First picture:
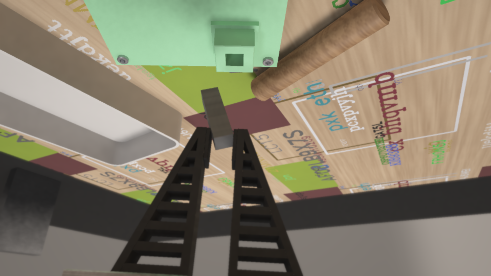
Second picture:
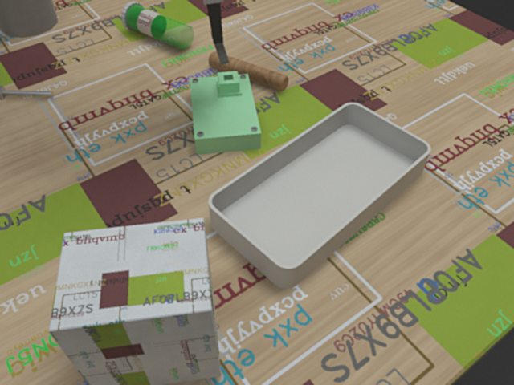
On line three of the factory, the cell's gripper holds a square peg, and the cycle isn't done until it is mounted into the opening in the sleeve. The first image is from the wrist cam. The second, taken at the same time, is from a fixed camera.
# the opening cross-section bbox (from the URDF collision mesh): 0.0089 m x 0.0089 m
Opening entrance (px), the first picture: (234, 60)
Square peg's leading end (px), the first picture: (209, 94)
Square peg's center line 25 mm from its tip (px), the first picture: (221, 134)
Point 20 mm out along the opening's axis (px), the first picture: (233, 93)
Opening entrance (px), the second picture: (228, 77)
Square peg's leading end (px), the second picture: (225, 62)
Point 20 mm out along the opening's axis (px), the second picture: (227, 59)
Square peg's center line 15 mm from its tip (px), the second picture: (219, 47)
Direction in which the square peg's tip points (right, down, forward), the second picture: [0.27, 0.79, 0.55]
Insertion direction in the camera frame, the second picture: [0.00, 0.66, 0.75]
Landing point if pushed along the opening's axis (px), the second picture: (226, 84)
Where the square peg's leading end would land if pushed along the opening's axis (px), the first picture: (212, 55)
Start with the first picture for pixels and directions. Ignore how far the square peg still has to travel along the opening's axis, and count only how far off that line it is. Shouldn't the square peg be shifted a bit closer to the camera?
No
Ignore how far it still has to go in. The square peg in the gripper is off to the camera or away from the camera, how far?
To the camera, 2.5 mm.
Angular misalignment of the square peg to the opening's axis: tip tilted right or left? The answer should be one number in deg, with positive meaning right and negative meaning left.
-14
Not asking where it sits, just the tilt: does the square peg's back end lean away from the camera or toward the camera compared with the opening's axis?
Toward
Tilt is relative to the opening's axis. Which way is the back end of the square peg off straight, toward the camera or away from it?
Toward the camera, by 15°.
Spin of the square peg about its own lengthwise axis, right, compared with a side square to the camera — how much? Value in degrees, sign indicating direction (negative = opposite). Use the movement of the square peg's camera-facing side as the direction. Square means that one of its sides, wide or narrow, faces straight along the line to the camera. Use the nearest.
7
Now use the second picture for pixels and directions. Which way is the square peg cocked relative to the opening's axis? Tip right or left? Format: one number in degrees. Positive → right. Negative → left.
15
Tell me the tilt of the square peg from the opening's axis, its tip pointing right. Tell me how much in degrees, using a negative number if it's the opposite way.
15
